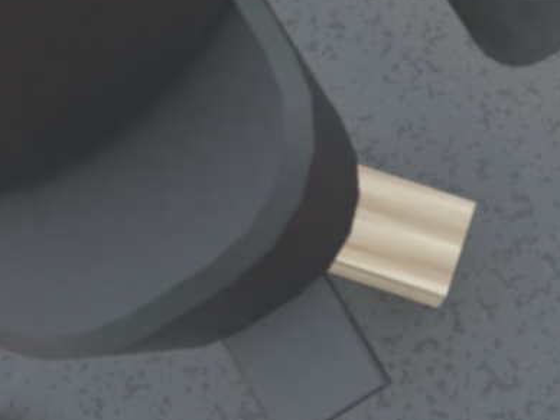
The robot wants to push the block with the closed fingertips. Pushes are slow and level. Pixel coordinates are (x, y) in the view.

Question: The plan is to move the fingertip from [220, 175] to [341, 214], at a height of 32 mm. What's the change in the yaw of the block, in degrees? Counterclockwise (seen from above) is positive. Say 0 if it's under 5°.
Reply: 0
